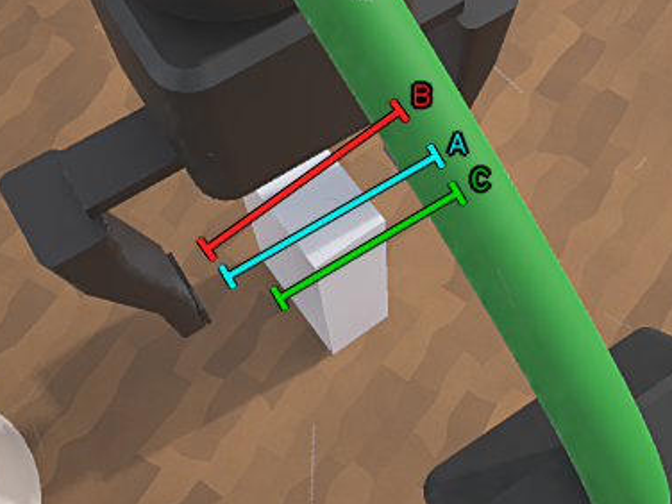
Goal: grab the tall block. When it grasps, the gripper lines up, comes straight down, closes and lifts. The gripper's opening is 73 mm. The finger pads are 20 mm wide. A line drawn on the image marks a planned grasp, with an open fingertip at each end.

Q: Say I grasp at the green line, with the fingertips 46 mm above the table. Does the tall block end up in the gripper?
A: Yes.
